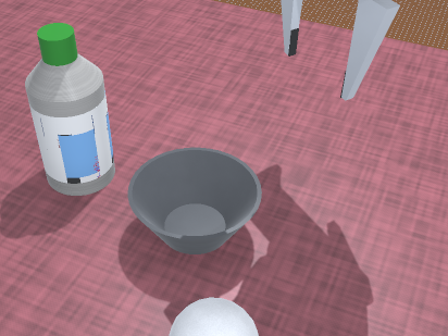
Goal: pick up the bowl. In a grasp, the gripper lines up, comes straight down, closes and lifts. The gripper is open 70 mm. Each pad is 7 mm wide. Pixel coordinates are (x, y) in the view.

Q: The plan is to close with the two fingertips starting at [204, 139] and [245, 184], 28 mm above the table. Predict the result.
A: A finger hits the bowl on the way in.
